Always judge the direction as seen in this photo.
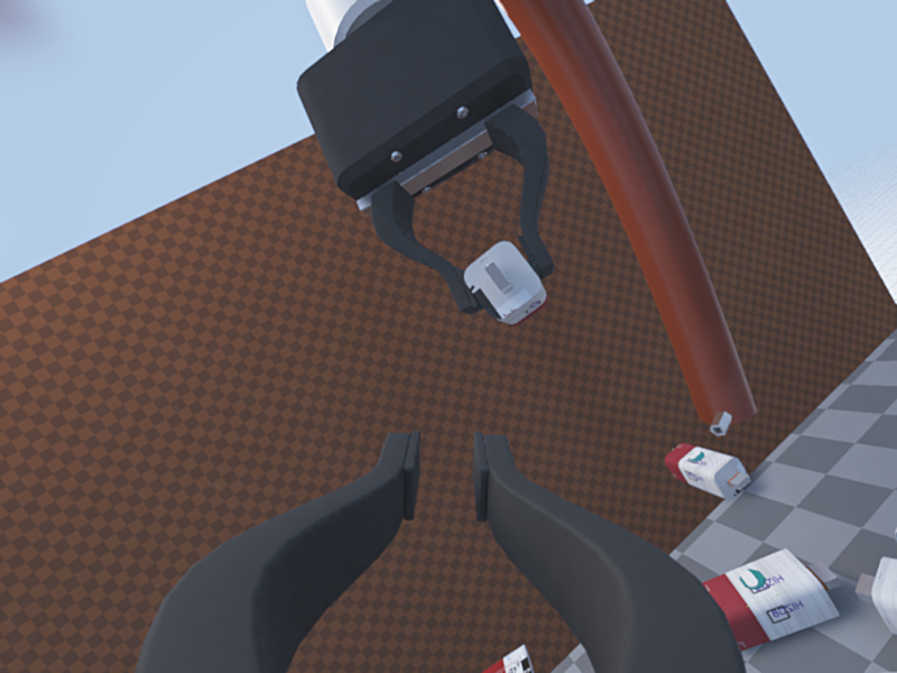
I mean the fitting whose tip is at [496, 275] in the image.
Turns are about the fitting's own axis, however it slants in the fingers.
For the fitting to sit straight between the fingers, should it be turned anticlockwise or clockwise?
clockwise
